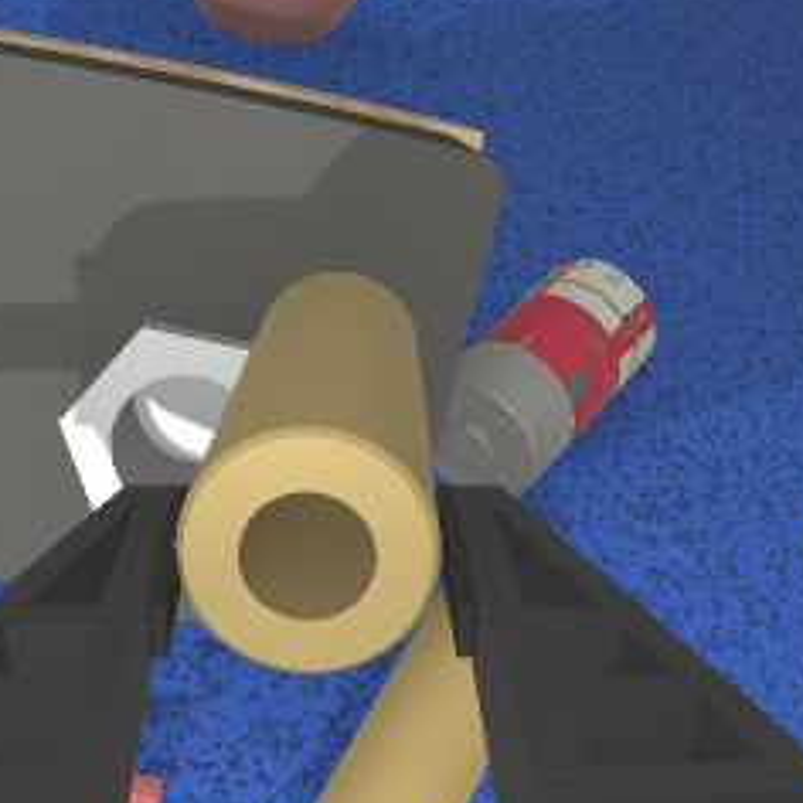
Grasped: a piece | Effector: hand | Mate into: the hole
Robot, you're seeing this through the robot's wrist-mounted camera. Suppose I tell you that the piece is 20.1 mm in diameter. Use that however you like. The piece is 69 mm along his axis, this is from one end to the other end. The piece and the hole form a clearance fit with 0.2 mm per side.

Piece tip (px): [337, 349]
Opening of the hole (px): [185, 448]
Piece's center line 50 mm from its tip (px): [319, 475]
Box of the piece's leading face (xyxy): [258, 271, 416, 425]
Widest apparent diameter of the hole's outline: 152 px
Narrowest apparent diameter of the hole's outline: 144 px
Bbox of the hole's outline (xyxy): [110, 375, 261, 519]
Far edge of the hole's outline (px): [176, 519]
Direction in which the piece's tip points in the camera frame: [0.05, -0.34, 0.94]
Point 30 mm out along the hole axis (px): [160, 531]
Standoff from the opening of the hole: 4.5 mm
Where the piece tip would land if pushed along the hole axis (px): [337, 341]
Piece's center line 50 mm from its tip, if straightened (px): [347, 479]
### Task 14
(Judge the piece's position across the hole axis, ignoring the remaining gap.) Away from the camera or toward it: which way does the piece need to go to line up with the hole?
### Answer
away
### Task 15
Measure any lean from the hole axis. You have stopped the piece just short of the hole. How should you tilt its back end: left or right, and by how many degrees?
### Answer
Right, 3°
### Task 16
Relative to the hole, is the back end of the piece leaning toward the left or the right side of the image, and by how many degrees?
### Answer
Toward the left side, 3 degrees
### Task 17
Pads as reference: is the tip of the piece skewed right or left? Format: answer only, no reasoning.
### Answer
Right
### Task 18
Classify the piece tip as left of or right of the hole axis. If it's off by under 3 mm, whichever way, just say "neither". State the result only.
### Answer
Right
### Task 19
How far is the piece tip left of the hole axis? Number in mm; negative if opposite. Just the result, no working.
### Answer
-17.6
